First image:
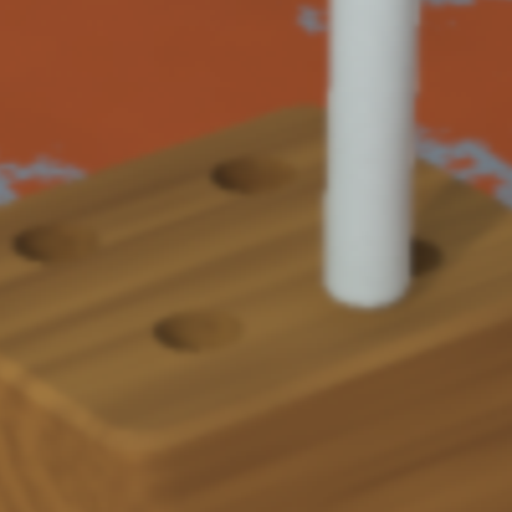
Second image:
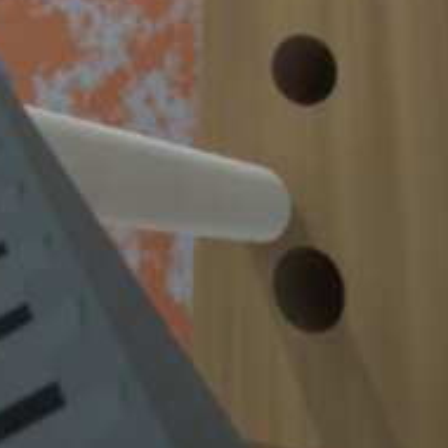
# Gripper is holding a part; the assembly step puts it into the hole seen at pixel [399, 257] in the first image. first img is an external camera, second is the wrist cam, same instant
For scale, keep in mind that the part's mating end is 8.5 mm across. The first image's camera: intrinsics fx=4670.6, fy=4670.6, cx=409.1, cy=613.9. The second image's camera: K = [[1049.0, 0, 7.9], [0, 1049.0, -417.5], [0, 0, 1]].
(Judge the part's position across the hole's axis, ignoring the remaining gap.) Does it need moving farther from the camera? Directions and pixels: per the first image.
Yes.

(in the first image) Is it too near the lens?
Yes

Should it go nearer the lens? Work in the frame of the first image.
No

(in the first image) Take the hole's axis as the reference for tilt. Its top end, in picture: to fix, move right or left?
left

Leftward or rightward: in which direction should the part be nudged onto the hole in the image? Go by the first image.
Rightward
